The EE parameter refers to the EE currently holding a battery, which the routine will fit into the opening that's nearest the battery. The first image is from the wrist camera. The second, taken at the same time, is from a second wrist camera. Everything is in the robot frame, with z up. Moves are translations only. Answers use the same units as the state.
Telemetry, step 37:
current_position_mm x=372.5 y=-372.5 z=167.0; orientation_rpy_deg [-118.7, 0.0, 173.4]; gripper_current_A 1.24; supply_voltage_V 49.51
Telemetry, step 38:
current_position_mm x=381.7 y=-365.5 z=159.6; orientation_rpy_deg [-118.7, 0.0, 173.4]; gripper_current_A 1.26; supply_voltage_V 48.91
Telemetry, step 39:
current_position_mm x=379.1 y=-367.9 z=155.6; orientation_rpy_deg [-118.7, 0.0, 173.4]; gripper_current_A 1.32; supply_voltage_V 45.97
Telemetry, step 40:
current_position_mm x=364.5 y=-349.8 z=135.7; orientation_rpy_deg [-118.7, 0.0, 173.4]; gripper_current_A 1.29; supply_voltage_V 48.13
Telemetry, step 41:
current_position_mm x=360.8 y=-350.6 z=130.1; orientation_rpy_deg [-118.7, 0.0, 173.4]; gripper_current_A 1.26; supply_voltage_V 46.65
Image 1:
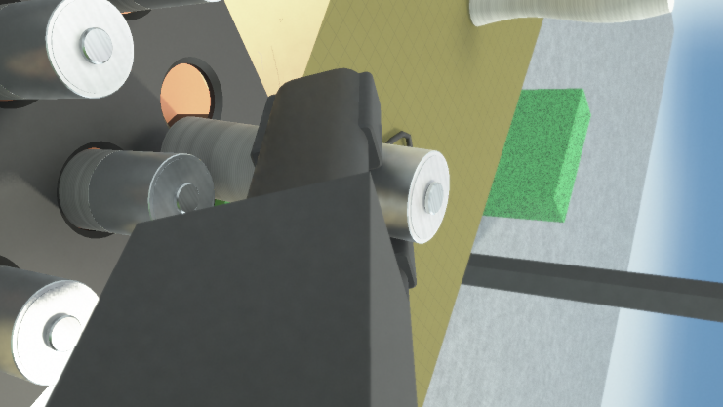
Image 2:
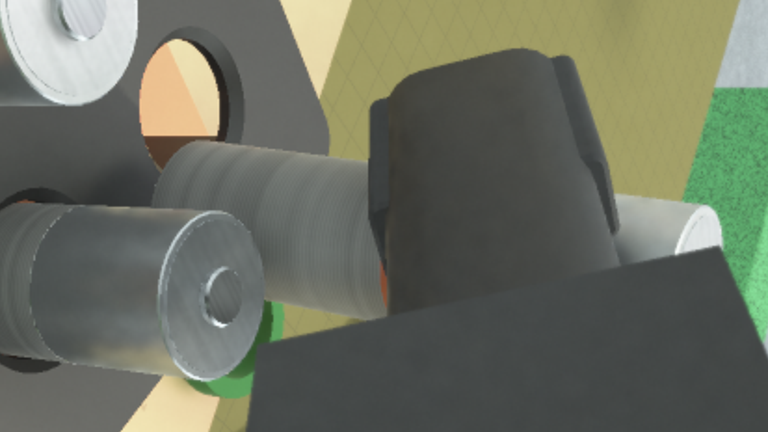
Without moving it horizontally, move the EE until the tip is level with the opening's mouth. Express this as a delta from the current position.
x=0.0 y=0.0 z=-7.9
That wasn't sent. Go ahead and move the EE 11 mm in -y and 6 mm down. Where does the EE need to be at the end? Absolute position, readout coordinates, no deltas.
x=360.8 y=-361.6 z=124.1
